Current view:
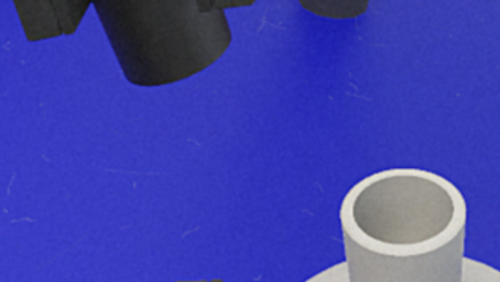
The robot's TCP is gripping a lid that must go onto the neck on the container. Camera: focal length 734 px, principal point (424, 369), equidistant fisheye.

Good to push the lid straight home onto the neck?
No. Tilt the lid's rear end 6° to the right, pivoting on its leading end. Shift the lid 28.6 mm to the right and 44.6 mm nearer to the camera. Then slide it straight on.
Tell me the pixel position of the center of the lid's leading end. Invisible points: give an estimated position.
(177, 53)
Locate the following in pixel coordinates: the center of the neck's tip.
(403, 208)
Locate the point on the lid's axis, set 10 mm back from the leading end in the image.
(159, 5)
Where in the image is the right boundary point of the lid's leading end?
(232, 36)
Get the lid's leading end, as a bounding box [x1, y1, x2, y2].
[124, 23, 232, 87]
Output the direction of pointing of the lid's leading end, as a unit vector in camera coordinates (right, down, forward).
[0.11, 0.54, 0.84]
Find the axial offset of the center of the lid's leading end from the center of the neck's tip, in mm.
3.8 mm
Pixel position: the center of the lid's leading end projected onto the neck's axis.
(402, 187)
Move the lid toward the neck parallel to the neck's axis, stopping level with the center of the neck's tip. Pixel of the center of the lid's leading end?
(182, 71)
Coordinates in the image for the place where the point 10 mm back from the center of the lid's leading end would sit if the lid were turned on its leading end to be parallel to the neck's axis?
(165, 3)
